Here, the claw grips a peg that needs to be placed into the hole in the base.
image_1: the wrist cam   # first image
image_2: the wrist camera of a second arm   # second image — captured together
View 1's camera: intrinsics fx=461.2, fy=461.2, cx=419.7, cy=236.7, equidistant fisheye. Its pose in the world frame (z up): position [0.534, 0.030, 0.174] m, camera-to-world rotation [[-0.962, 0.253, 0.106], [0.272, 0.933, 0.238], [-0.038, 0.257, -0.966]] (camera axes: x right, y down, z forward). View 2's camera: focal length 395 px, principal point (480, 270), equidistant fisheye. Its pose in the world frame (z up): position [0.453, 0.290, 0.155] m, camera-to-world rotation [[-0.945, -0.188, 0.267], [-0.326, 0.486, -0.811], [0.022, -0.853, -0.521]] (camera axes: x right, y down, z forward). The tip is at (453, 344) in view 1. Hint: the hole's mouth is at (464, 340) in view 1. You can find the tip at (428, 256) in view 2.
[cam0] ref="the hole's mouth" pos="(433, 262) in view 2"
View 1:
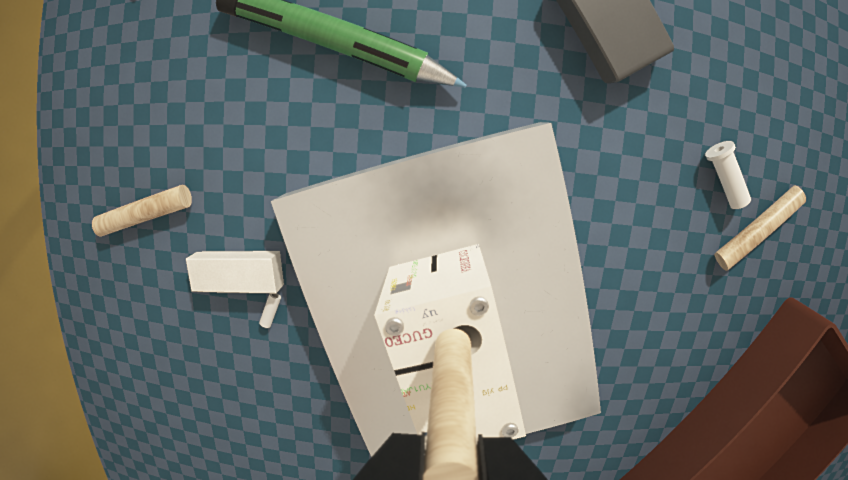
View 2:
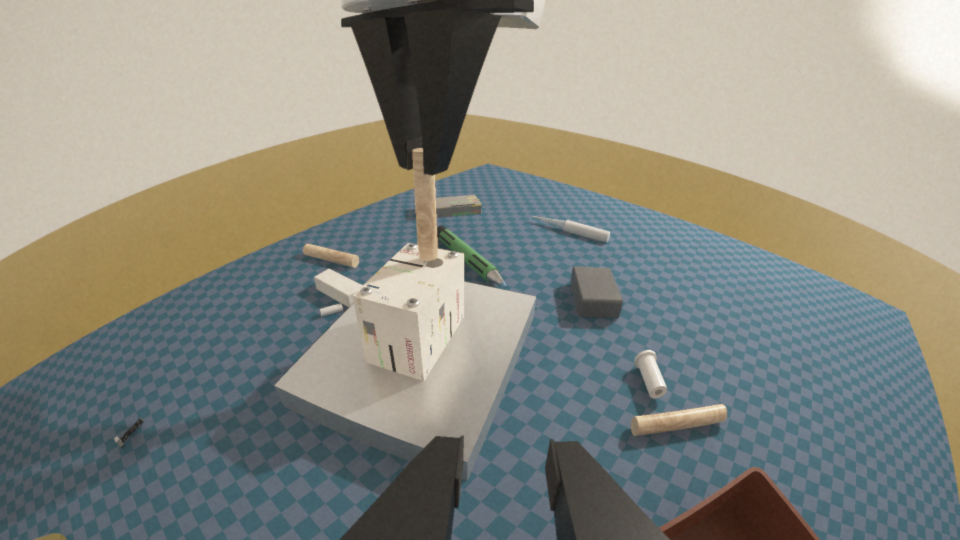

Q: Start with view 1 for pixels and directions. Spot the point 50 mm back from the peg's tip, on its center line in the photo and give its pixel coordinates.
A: (451, 438)
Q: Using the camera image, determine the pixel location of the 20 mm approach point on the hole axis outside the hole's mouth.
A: (467, 371)
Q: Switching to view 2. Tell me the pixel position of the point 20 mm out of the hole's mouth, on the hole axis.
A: (432, 233)
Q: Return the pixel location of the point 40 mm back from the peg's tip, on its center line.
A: (425, 193)
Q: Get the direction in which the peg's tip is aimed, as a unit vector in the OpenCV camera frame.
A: [-0.01, 0.87, 0.49]
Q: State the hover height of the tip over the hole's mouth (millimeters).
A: 3 mm
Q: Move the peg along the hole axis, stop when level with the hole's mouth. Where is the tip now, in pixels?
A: (428, 260)
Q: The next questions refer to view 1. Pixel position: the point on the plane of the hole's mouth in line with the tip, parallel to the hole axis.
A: (452, 340)
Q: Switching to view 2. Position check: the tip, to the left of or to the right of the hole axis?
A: left
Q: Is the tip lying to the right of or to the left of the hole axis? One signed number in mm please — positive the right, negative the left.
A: -3
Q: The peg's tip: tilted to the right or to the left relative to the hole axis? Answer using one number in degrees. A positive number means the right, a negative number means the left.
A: 1
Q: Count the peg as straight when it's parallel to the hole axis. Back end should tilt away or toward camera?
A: toward
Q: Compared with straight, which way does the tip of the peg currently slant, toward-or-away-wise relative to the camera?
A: Toward the camera
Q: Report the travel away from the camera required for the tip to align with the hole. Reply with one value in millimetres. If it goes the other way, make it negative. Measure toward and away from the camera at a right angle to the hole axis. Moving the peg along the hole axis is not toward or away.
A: -3
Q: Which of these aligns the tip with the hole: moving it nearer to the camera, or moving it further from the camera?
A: nearer
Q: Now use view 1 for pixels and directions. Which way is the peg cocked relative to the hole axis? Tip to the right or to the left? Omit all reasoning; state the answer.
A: right
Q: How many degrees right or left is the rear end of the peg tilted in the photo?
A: 2° left.
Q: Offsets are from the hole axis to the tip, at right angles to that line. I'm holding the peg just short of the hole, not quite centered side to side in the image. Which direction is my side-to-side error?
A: Leftward.
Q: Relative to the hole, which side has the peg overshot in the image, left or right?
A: Left
